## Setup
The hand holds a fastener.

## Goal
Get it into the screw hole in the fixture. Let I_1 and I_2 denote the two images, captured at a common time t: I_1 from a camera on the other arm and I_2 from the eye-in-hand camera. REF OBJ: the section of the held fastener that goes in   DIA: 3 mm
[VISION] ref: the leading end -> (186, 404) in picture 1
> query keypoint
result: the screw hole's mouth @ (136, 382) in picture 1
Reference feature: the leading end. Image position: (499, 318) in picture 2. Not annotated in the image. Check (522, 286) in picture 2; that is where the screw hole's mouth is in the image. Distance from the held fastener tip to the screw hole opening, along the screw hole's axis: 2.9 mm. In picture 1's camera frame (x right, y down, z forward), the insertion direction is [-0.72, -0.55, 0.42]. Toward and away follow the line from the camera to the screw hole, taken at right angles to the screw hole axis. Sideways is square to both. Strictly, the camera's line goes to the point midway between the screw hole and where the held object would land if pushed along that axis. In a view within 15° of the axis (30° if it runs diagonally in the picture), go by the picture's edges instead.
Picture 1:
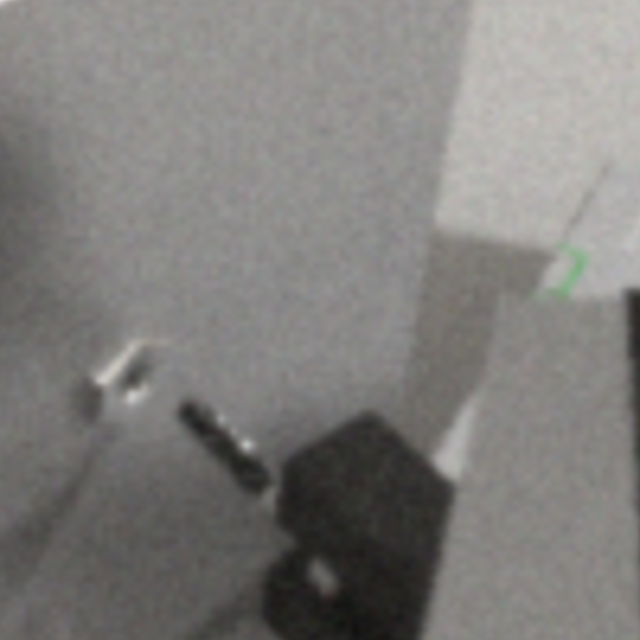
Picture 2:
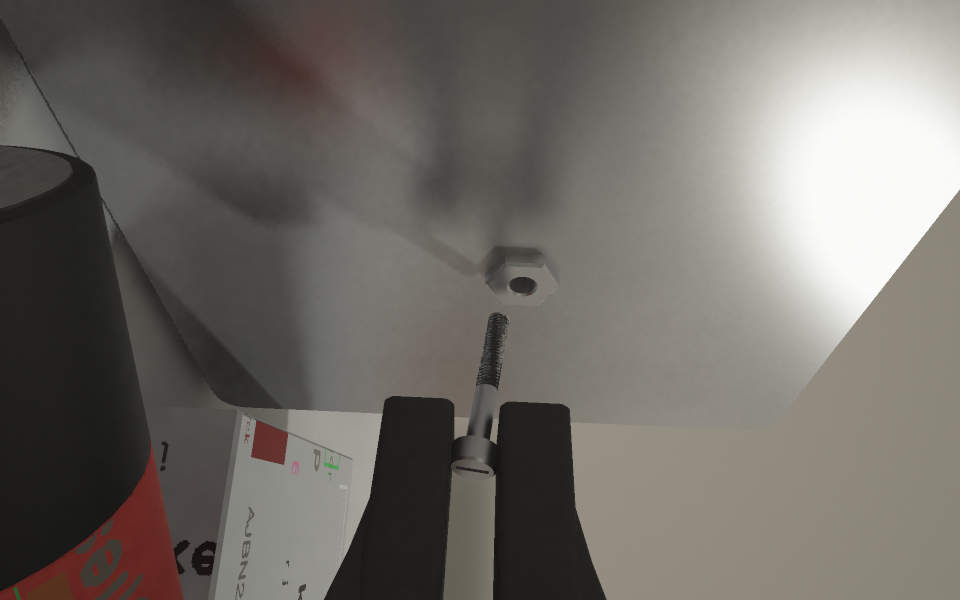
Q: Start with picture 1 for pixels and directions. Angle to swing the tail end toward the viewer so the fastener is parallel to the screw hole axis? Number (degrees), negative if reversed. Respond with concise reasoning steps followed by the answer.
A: If it were straight, the fastener would be seen about 62° from end-on
It's seen about 67° from end-on
Its tail end leans 67 - 62 = 5° away from the viewer, so its leading end points toward the viewer
=> +5
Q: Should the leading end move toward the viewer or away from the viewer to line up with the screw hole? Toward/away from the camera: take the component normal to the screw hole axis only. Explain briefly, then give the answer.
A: Picture 1: leading end at (186, 404), screw hole at (136, 382)
Picture 2: leading end at (499, 318), screw hole at (522, 286)
Let g be the gap along the axis, d the offset away from picture 1's camera, and s the offset downward in picture 1
s ≈ -1.4 mm
In picture 1 it looks 4.7 mm out along the axis: 0.87 g + 0.49 d = 4.7
In picture 2 it looks -3.2 mm across the axis (right is positive): -0.88 d - 0.48 s = -3.2
Solving: g = 2.9 mm, d = 4.4 mm
=> Toward
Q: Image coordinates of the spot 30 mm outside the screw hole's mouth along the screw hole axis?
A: (372, 588)
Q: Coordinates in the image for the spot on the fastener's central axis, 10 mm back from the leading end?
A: (258, 479)
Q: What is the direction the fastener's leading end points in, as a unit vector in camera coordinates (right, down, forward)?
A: [-0.68, -0.65, 0.35]
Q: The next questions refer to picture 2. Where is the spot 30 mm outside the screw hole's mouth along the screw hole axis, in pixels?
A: (522, 498)
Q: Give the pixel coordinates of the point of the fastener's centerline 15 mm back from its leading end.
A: (482, 411)
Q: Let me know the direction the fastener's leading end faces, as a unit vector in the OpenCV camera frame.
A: [0.16, -0.75, 0.64]
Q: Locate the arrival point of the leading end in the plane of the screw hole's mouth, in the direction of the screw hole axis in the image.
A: (499, 302)
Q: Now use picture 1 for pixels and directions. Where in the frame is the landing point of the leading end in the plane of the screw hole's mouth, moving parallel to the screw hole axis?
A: (165, 385)
